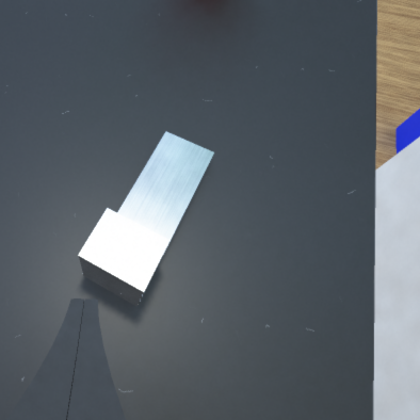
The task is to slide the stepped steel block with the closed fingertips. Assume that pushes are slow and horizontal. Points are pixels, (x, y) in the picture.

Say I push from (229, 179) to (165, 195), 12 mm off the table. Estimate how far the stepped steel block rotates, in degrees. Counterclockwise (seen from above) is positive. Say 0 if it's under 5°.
19
